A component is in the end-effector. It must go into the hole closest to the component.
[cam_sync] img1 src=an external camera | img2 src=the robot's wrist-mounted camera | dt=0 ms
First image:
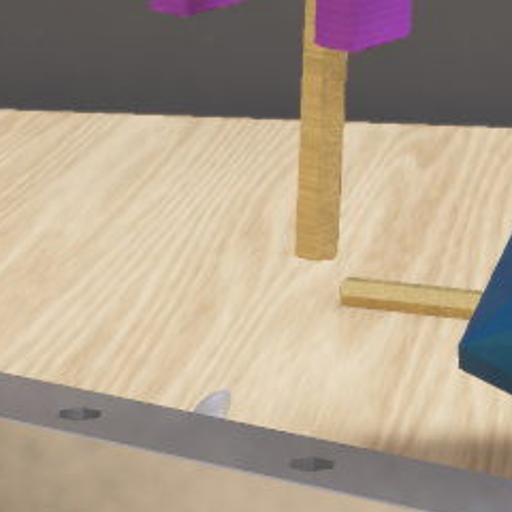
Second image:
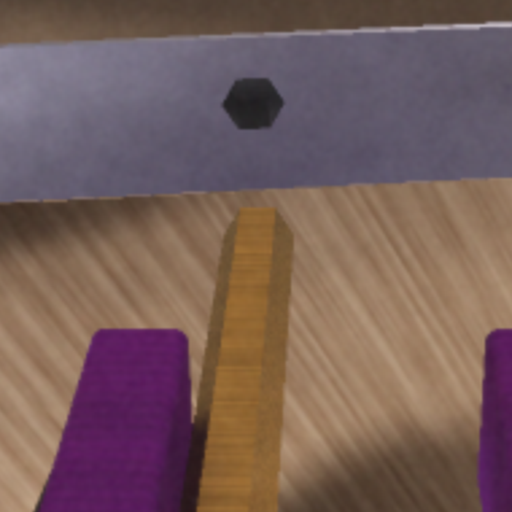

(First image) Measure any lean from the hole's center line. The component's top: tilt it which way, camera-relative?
Away from the camera.

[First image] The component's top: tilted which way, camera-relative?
Toward the camera.

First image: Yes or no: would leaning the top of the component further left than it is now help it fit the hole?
yes

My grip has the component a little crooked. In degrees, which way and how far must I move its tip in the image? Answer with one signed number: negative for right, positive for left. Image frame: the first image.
-1.5°

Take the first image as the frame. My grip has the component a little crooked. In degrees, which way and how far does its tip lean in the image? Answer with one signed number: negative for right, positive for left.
1.5°
